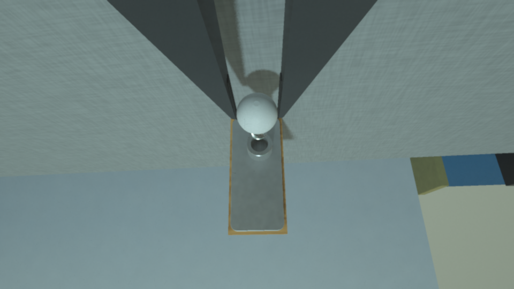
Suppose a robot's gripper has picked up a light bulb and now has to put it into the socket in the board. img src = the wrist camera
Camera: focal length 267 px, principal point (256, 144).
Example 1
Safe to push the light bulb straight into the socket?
Yes. It's lined up and straight, so guide it straight in.

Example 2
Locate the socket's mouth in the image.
(259, 143)

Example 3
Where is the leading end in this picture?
(258, 131)

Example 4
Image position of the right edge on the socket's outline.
(268, 142)

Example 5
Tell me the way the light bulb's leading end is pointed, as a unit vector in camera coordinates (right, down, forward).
[0.03, 0.35, 0.94]

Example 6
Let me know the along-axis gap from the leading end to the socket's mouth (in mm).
22.4 mm

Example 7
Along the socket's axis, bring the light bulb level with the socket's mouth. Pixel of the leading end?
(259, 143)

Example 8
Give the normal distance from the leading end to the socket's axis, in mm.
0.1 mm
